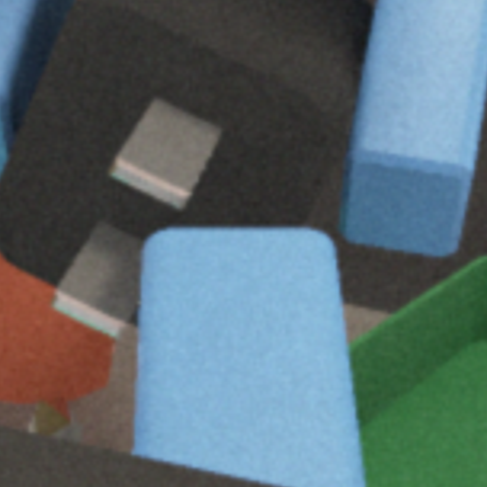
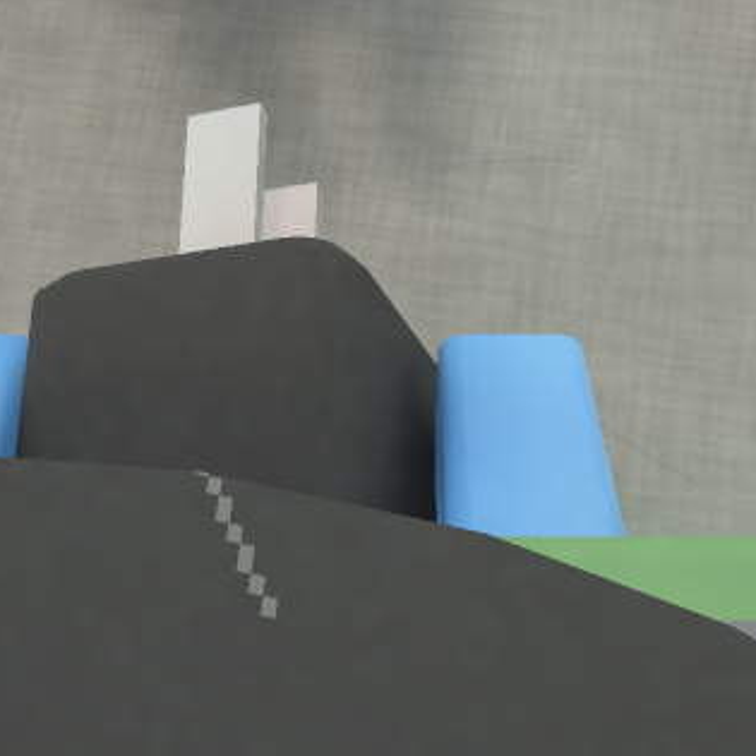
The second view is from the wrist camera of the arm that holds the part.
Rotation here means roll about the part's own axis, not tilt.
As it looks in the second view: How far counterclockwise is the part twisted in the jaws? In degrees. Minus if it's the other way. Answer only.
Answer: +18
